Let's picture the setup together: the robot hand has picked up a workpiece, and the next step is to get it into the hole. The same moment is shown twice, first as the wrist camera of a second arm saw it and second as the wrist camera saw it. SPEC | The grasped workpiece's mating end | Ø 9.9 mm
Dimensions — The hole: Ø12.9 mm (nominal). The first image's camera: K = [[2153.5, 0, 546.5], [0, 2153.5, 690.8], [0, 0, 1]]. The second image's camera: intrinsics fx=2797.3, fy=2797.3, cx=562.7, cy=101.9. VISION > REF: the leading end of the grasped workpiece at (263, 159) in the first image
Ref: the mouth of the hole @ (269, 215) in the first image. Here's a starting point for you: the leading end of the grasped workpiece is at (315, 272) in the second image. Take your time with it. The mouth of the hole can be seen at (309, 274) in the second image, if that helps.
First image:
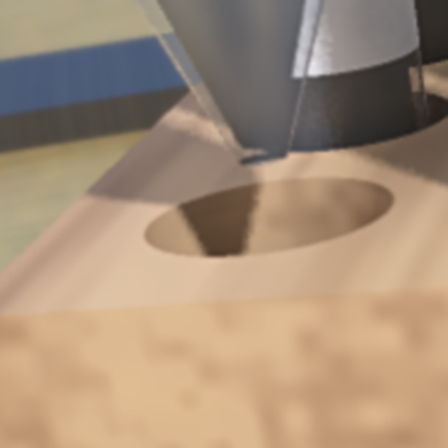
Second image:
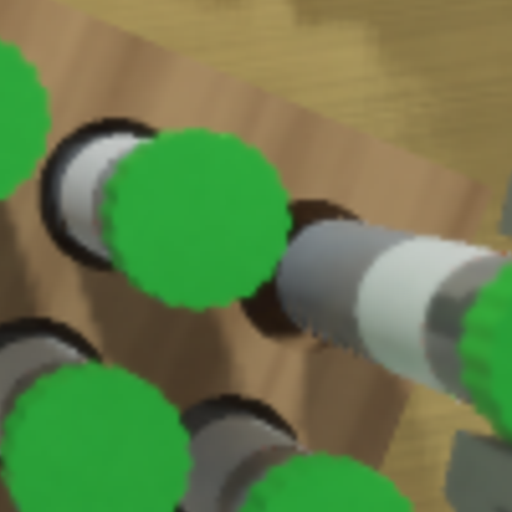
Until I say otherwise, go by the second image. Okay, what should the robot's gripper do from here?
It's lined up and straight, so guide it straight in.
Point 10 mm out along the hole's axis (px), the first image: (233, 15)
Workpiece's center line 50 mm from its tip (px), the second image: (470, 322)
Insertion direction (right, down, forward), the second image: [-0.29, -0.01, 0.96]
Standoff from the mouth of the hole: 3.0 mm
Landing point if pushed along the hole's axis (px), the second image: (307, 270)
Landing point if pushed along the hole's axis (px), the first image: (273, 216)
